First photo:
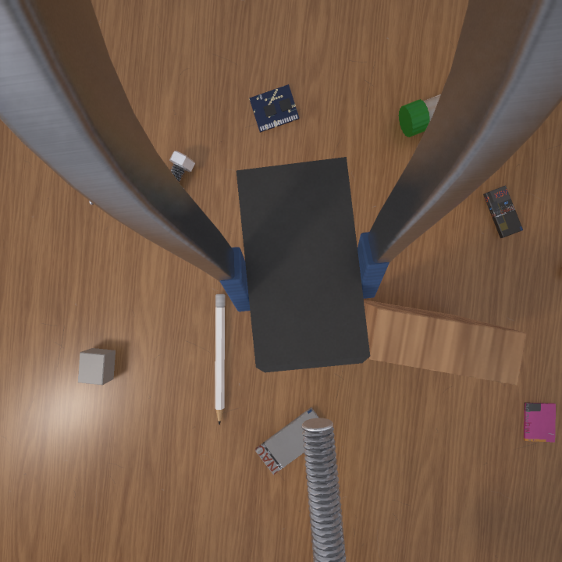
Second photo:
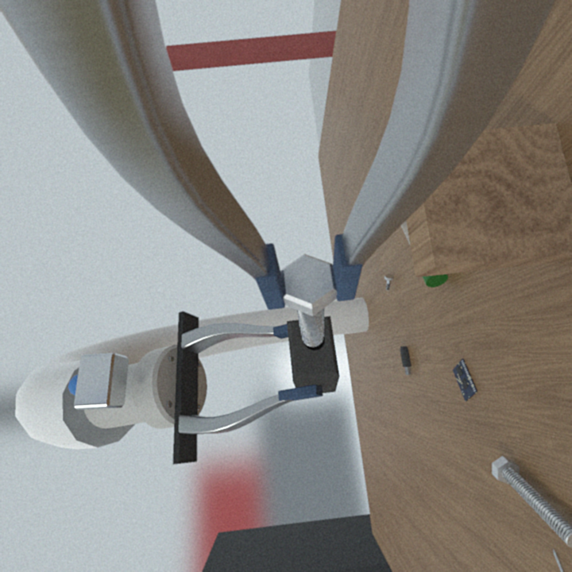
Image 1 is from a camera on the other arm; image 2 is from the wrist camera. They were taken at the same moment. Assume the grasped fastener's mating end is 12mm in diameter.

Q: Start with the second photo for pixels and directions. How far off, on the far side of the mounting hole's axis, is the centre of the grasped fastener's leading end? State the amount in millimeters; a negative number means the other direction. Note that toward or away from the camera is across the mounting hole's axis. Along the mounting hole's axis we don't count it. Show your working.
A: The second photo: tip at x=312, y=336, mounting hole at x=314, y=340
The first photo: tip at x=317, y=422, mounting hole at x=321, y=359
Let g be the gap along the axis, d the offset away from the second photo's camera, and s the offset to the right in the second photo
s ≈ -0.7 mm
In the second photo it looks 2.1 mm out along the axis: 0.27 g + 0.96 d + 0.01 s = 2.1
In the first photo it looks 22.4 mm out along the axis: 0.98 g - 0.02 d - 0.17 s = 22.4
Solving: g = 22.7 mm, d = -4.2 mm
Final answer: -4.2
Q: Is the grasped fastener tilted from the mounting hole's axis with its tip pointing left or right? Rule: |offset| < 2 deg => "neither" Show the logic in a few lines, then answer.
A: Tip at x=312, y=336
50 mm back along its center line: x=310, y=304
If it were straight, that would be at x=310, y=302
The difference has a component of 0.4 px left
At about 2.4 px/mm, that's 0.4 / 2.4 = 0.2 mm
Its tail end leans asin(0.2 / 50) = 0° that way
Final answer: neither
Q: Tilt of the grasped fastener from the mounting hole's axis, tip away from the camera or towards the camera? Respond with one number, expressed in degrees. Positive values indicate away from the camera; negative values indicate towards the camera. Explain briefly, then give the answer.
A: If it were straight, the grasped fastener would be seen about 16° from end-on
It's seen about 15° from end-on
Its tail end leans 16 - 15 = 1° towards the camera, so its tip points away from the camera
Final answer: 1
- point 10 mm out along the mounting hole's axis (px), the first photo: x=324, y=386
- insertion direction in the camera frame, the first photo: [-0.11, -0.99, 0.06]
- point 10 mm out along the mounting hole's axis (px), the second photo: x=314, y=335
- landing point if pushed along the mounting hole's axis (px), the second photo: x=313, y=346
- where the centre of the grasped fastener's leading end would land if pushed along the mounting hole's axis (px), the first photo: x=310, y=361
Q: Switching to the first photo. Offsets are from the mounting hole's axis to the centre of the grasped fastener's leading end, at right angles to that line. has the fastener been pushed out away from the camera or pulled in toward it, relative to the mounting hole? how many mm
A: pulled in toward the camera, 1.1 mm
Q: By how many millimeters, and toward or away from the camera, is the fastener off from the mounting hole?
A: 1.1 mm toward the camera.
